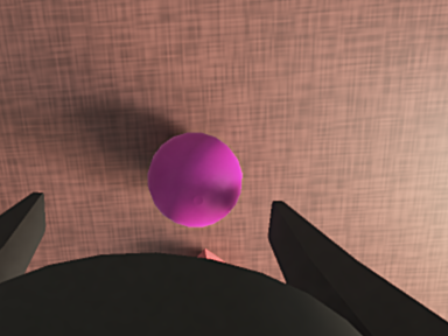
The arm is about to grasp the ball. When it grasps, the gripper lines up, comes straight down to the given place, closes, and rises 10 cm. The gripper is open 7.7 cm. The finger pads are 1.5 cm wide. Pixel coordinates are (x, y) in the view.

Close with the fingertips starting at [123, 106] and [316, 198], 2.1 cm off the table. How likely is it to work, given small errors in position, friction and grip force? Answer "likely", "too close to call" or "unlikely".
too close to call
